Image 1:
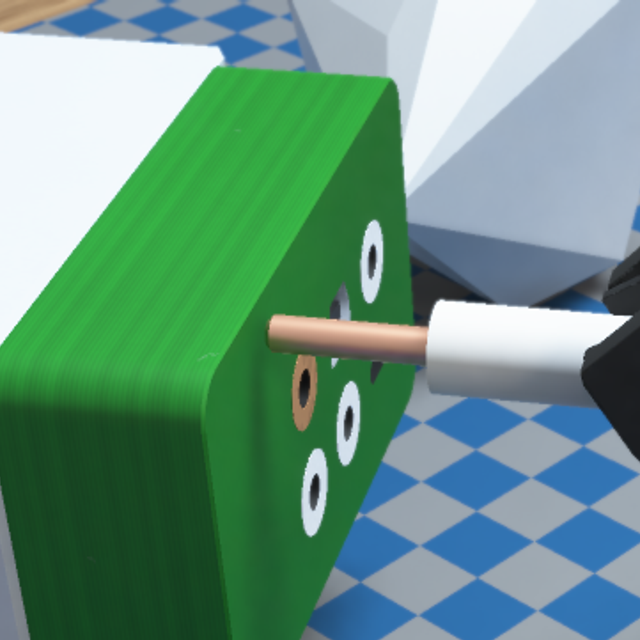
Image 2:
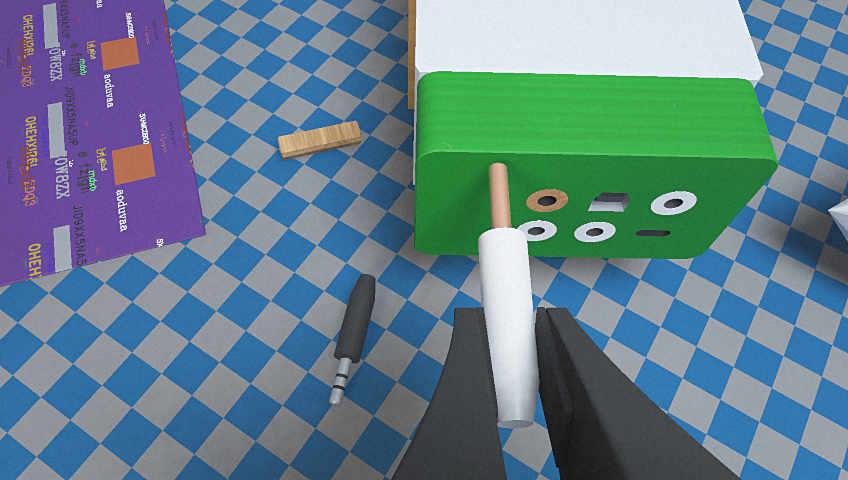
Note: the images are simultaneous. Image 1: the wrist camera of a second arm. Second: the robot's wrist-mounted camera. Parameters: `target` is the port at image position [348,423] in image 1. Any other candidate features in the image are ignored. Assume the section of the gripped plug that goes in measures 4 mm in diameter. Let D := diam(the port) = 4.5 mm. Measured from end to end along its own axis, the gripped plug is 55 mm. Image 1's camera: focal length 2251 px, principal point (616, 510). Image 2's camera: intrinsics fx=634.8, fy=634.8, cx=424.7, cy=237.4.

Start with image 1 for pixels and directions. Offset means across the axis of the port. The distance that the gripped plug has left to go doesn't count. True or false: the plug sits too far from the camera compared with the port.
False

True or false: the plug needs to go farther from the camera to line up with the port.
True

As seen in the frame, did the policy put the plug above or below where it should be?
Above

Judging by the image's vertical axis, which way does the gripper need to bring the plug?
Down
